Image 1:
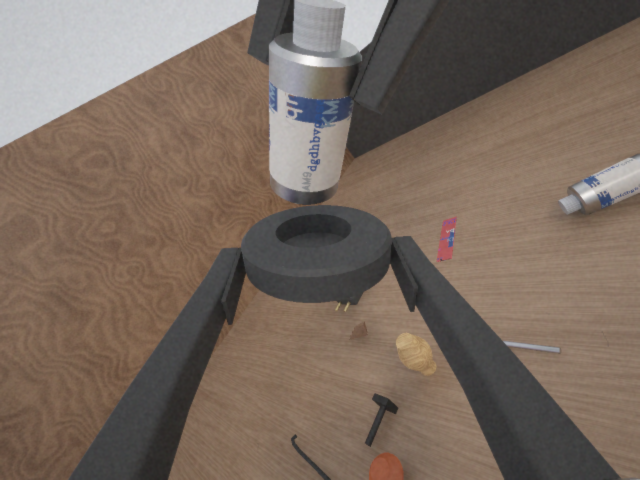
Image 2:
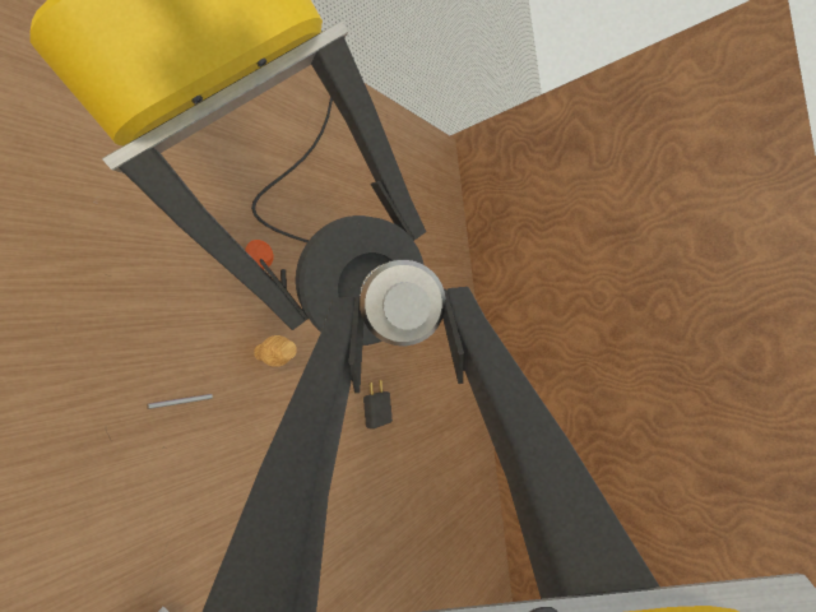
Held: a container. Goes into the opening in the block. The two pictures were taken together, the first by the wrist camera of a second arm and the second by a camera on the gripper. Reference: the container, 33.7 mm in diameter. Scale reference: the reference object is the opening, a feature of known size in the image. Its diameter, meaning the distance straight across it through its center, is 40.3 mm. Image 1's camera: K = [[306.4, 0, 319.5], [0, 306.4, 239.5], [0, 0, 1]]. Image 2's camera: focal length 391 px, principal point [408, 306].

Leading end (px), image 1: [303, 185]
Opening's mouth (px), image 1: [313, 229]
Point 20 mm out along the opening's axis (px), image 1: [310, 193]
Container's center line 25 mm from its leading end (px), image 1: [308, 139]
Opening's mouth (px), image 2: [371, 286]
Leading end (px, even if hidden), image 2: [392, 294]
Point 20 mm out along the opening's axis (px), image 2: [383, 294]
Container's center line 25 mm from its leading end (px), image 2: [395, 297]
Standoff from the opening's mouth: 23.5 mm
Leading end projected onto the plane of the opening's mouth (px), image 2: [377, 285]
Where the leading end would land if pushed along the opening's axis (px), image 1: [307, 228]
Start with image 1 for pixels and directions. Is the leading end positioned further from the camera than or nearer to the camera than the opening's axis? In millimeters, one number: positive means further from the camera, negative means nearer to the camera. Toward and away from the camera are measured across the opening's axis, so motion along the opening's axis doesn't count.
1.9
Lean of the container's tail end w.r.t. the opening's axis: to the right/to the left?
Right
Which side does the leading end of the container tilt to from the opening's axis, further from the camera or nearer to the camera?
Further
